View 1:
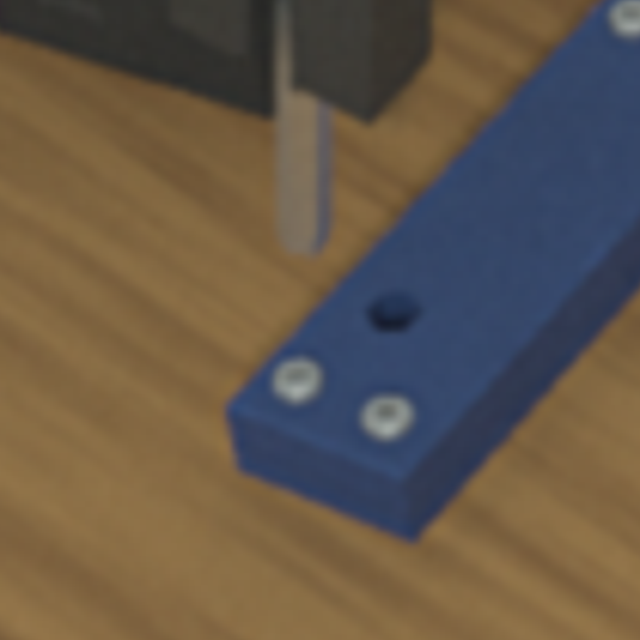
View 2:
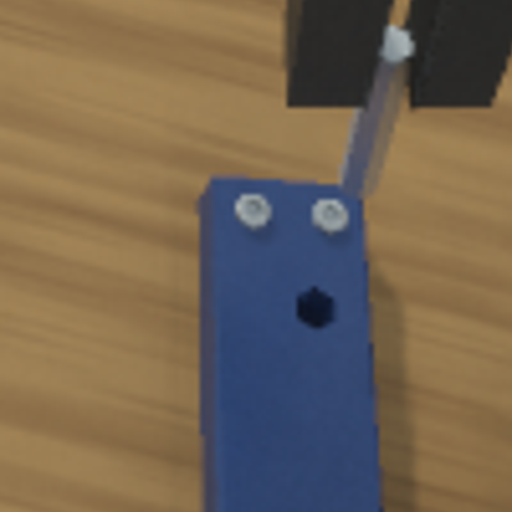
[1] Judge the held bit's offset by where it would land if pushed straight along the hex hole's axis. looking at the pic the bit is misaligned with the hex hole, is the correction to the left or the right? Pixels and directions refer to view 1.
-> to the right
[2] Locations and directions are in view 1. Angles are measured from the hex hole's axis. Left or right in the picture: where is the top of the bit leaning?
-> Right
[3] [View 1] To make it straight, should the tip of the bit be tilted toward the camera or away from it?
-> The tip should be tilted 8° toward the camera.
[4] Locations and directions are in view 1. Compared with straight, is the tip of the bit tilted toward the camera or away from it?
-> The tip is tilted 8° away from the camera.
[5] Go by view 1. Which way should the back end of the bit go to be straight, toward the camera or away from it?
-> Away from the camera, by 8°.
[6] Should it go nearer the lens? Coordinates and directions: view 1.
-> No
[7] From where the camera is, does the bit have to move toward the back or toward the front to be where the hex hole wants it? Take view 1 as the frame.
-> back
